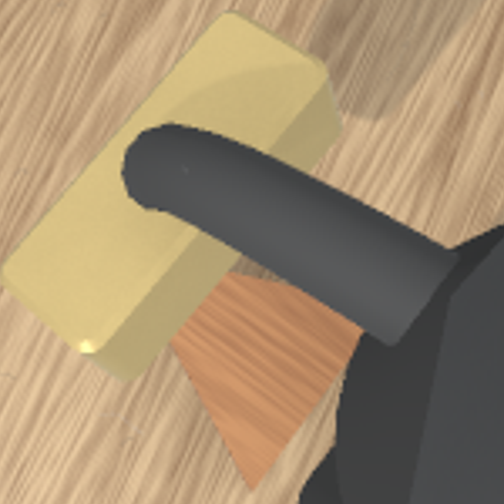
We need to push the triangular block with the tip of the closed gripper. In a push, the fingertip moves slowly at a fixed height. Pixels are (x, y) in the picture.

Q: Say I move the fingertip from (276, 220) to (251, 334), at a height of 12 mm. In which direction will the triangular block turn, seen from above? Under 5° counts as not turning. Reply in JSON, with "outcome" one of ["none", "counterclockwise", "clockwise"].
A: {"outcome": "none"}
